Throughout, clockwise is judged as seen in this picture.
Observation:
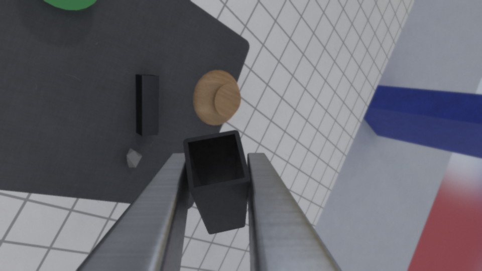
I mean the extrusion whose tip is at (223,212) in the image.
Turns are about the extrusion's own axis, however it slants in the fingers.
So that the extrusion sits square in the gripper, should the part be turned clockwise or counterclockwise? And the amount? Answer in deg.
11° clockwise
